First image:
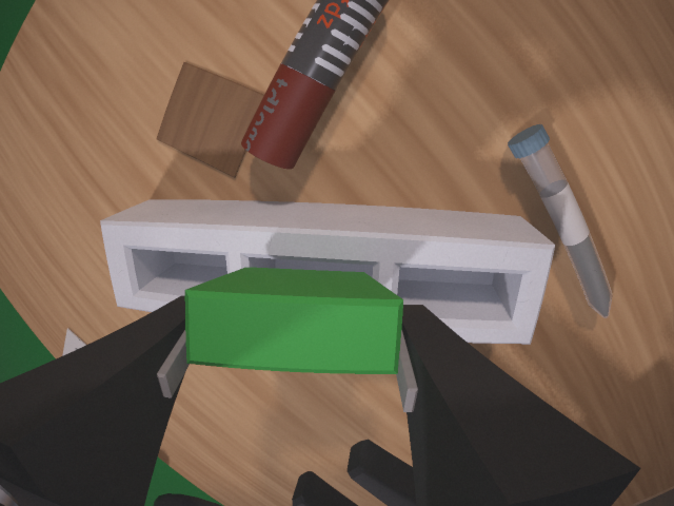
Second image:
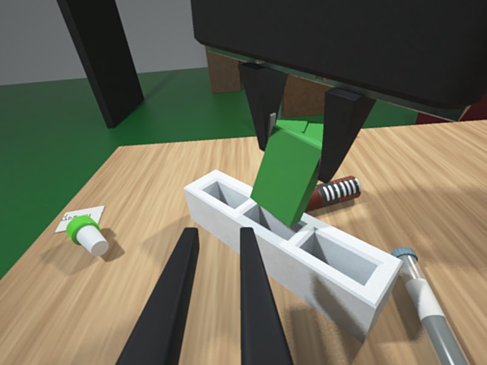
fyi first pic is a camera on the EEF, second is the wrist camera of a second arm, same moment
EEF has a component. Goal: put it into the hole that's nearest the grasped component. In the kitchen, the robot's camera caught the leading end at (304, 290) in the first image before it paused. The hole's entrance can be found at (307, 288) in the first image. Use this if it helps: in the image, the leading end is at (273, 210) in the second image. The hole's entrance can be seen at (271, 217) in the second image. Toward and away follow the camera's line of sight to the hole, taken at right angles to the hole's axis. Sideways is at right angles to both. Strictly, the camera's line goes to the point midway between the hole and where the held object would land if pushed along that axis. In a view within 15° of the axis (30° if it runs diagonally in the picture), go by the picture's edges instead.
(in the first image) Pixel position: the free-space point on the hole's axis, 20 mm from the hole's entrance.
(292, 321)
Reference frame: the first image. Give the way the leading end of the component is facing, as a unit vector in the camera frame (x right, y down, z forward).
[-0.05, -0.03, 1.00]
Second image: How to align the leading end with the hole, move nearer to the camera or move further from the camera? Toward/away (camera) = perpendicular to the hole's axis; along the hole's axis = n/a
nearer
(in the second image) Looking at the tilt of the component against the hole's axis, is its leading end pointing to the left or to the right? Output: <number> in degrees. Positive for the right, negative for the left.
-19.5
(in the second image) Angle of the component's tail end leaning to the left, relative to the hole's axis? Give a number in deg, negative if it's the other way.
-19.5
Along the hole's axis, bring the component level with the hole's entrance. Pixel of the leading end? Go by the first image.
(307, 282)
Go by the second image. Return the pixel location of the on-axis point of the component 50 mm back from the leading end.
(300, 141)
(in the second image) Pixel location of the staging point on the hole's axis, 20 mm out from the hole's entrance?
(270, 194)
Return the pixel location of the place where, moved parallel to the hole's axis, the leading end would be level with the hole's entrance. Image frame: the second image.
(273, 216)
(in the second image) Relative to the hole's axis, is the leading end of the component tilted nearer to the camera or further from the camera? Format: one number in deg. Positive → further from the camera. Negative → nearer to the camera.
-8.2
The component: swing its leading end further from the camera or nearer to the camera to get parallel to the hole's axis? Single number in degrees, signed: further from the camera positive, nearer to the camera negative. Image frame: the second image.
8.2
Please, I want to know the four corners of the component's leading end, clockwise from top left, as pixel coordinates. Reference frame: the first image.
(249, 270), (360, 274), (358, 309), (248, 304)
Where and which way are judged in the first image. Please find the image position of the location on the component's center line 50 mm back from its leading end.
(292, 331)
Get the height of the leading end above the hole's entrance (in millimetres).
5.4 mm
